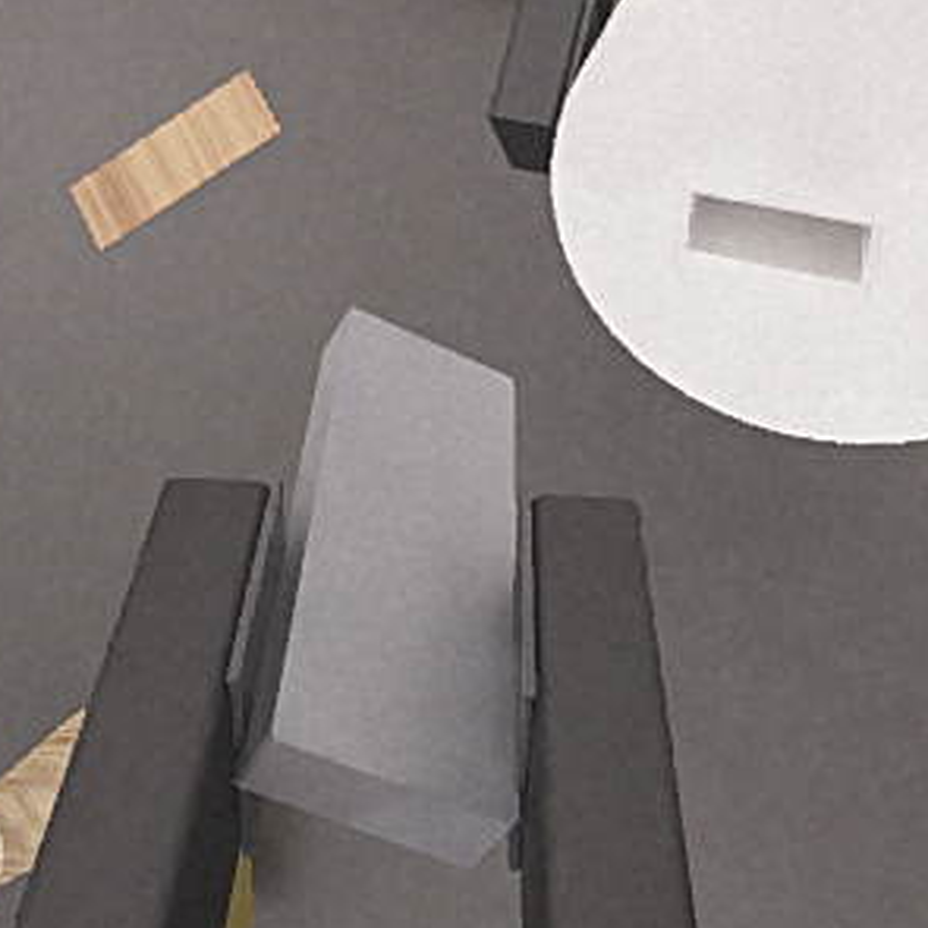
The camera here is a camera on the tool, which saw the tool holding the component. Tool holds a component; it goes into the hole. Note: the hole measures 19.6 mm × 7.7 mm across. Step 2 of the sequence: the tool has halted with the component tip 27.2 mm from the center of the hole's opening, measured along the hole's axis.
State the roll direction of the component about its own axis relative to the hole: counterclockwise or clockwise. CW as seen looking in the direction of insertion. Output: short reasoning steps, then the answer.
Across its tip, its midline runs from [337, 326] to [498, 398]
Matched to the hole, that would run from [328, 358] to [509, 367]
So it's rolled about 26° clockwise
Answer: Clockwise
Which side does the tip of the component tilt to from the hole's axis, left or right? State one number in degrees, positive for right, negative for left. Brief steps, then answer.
Tip at [419, 363]
30 mm back along its center line: [395, 608]
If it were straight, that would be at [289, 590]
The difference has a component of 105.2 px right
At about 12.58 px/mm, that's 105.2 / 12.58 = 8.4 mm
Its tail end leans asin(8.4 / 30) = 16° that way, so its tip points left
Answer: -16
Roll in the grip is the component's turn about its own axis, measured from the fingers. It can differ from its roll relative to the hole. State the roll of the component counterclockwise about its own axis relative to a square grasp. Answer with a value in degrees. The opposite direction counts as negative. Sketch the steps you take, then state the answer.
Across its tip, its midline runs from [337, 326] to [498, 398]
Square in the fingers, that would run from [328, 358] to [509, 367]
So it's rolled about 26° clockwise
Answer: -26
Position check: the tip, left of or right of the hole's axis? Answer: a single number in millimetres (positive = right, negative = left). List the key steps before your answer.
Tip at [419, 363], hole at [774, 243]
Gap along the axis ≈ 27.2 mm
Pushed straight in, it lands at [496, 226]
Its miss has a component of 266.2 px left
Scale that way ≈ 8.75 px/mm
Offset = 266.2 / 8.75 = 30.4 mm
Answer: -30.4
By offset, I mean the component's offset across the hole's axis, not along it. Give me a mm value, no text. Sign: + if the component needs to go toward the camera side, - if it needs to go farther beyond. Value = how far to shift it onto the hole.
11.5
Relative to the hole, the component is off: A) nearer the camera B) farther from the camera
B
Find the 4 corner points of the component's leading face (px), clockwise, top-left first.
[351, 304], [513, 376], [483, 418], [324, 349]
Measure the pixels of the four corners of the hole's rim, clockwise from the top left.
[690, 197], [873, 232], [859, 290], [682, 254]
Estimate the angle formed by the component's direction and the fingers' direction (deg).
0 degrees
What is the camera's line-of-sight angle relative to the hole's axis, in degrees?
32 degrees
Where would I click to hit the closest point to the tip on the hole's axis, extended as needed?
[748, 397]
